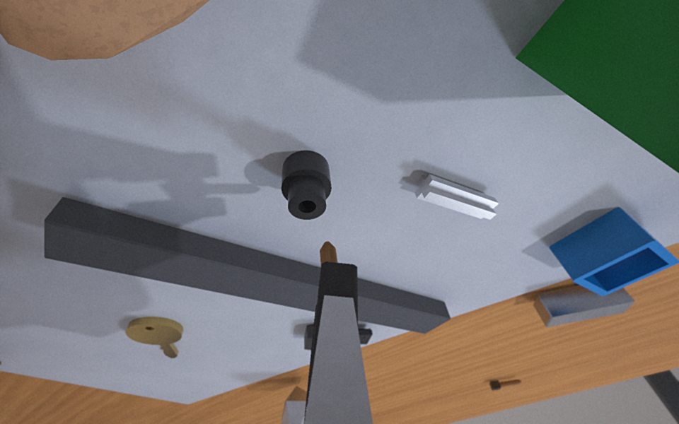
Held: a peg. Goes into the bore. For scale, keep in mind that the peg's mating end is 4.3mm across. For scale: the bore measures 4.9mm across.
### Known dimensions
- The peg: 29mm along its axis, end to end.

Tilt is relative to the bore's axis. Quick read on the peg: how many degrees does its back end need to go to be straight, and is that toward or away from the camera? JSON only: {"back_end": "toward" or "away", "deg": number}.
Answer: {"back_end": "away", "deg": 5.7}
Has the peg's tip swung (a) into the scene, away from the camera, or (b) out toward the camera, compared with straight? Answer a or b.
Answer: a
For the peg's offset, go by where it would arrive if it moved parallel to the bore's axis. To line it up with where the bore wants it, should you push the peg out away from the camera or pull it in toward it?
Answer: Pull in
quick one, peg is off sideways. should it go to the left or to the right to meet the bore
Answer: to the left
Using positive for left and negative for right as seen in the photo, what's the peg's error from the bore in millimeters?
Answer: -4.7 mm
